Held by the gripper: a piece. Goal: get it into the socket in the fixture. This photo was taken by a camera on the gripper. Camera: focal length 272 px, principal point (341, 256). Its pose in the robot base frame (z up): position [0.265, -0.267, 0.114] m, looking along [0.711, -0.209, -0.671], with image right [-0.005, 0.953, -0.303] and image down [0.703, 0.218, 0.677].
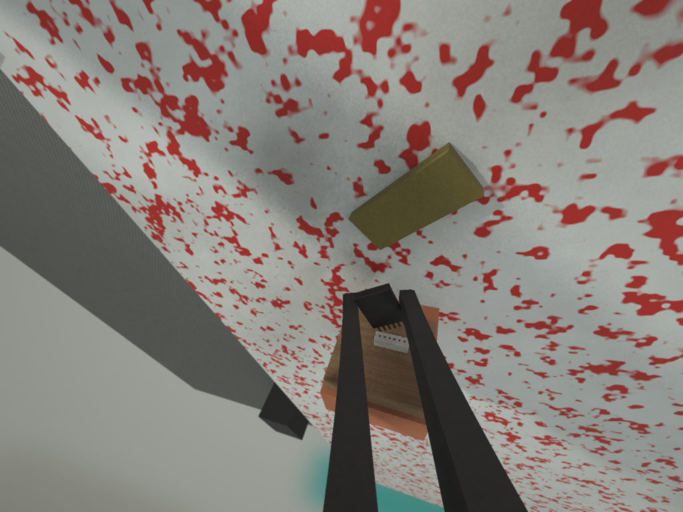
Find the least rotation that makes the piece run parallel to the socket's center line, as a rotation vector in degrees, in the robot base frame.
[1, -7, -17]
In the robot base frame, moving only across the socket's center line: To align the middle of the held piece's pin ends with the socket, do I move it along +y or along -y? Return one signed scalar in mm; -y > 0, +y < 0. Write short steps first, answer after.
Move right ≈ 0.0 mm, along [-0.09, 0.99, -0.10]
Move to the far side ≈ 0.0 mm, along [0.01, -0.10, -0.99]
y: 0.0 × 0.99 + 0.0 × -0.1 = 0.0 mm
So: 0.0
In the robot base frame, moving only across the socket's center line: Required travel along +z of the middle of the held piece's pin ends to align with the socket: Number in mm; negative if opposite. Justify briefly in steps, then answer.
Move right ≈ 0.0 mm, along [-0.09, 0.99, -0.10]
Move to the far side ≈ 0.0 mm, along [0.01, -0.10, -0.99]
z: 0.0 × -0.1 + 0.0 × -0.99 = 0.0 mm
So: 0.0
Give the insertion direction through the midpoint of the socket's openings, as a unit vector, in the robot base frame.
[1.00, 0.09, 0.00]
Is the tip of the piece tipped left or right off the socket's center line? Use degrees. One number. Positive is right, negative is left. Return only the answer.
+18
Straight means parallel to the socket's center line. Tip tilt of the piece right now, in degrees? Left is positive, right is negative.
-18°
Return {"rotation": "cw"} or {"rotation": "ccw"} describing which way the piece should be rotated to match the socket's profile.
{"rotation": "cw"}
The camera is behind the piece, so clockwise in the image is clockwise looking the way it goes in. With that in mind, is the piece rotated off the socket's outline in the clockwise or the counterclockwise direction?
It's rotated off in the counterclockwise direction.
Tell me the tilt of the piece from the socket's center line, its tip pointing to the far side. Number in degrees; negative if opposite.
+6
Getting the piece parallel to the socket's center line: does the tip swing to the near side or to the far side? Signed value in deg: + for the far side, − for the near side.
-6
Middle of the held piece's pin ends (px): (392, 328)
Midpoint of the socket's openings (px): (392, 338)
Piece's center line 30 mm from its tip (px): (373, 295)
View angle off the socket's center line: 30 deg
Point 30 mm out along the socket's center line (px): (394, 304)
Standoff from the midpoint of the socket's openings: 10.1 mm
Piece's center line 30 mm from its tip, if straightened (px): (395, 290)
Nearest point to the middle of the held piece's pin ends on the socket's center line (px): (392, 328)
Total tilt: 19 deg
